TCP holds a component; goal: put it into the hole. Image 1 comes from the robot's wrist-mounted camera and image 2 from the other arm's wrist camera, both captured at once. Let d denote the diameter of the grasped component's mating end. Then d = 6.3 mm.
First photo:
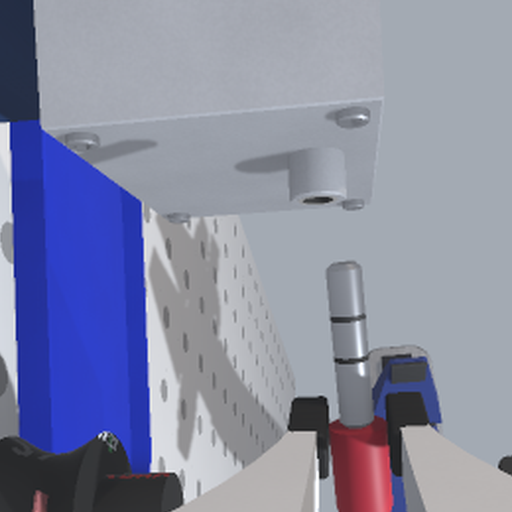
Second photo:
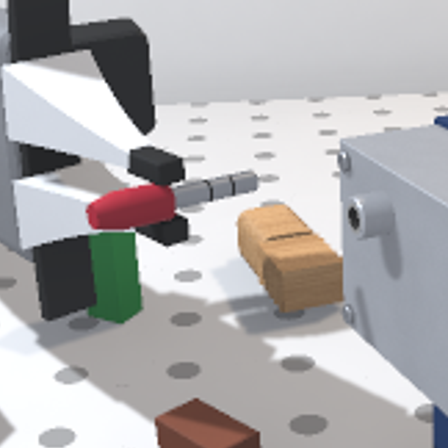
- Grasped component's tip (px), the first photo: (343, 263)
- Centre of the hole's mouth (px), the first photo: (318, 200)
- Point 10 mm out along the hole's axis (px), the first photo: (320, 246)
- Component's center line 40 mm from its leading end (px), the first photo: (361, 473)
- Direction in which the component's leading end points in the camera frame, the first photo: [-0.11, -0.96, -0.26]
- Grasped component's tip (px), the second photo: (254, 180)
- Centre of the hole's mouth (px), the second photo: (354, 218)
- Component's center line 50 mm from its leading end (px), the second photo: (102, 214)
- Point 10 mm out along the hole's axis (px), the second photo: (321, 224)
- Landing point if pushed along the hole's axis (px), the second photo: (310, 171)
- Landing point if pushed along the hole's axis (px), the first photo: (337, 159)

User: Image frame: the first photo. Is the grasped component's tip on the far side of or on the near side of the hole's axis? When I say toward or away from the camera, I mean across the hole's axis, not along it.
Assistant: Near side

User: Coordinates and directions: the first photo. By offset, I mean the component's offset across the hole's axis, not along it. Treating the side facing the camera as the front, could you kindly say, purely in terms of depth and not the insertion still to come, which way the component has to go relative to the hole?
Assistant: Toward the back

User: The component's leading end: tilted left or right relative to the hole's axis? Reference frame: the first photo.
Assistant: Left

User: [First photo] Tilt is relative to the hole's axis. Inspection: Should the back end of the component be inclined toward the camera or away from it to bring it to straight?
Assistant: The back end should be inclined 14° toward the camera.

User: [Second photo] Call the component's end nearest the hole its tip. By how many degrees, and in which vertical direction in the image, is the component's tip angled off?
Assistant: 3° up

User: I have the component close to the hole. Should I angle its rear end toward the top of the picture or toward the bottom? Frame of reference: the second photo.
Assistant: Top

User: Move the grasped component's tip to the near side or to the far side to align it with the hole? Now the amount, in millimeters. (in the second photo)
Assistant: Near side, 26 mm

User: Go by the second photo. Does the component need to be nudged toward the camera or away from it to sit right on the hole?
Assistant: Toward it
